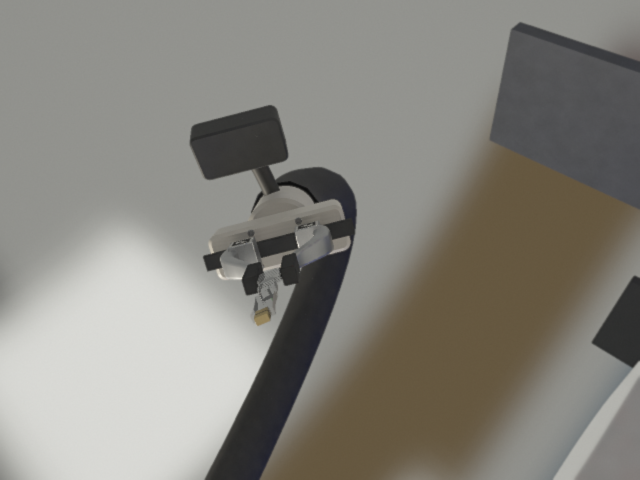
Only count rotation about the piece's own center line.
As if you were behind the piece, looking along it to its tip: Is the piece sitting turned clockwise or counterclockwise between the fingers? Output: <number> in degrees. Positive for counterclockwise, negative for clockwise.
-9
